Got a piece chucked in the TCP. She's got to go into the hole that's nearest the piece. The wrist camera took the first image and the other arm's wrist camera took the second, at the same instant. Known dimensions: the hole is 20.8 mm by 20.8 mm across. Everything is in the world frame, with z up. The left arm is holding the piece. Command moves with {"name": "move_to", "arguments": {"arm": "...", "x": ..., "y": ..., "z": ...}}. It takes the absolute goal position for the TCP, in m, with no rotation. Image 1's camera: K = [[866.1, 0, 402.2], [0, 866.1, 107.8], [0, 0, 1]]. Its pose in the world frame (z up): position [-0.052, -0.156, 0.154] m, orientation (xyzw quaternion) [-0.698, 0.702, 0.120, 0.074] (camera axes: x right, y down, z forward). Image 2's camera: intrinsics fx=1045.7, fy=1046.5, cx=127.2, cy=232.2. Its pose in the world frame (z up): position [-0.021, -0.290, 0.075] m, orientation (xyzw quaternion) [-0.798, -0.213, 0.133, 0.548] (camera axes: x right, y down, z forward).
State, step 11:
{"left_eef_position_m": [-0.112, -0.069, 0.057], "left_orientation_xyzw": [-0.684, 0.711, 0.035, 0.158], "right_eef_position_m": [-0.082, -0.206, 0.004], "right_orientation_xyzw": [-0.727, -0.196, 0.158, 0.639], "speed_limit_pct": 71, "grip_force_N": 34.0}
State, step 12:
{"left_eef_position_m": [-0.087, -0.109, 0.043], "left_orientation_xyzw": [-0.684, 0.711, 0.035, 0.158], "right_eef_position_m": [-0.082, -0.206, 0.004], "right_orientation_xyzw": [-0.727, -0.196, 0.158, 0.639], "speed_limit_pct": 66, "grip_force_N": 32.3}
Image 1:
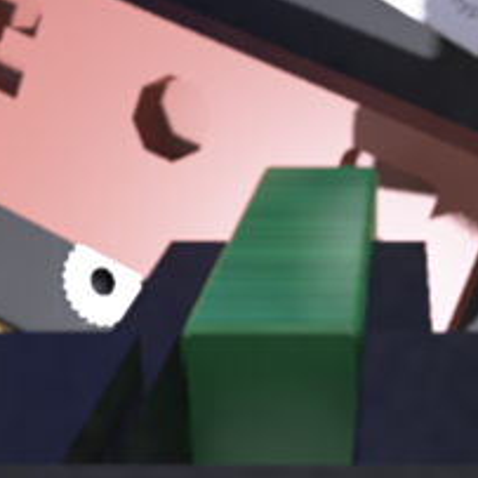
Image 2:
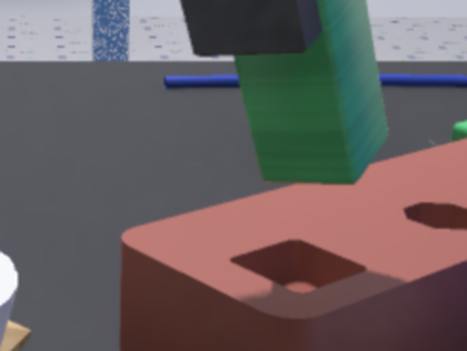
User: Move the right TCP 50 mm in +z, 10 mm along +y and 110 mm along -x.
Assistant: {"name": "move_to", "arguments": {"arm": "right", "x": -0.192, "y": -0.196, "z": 0.054}}
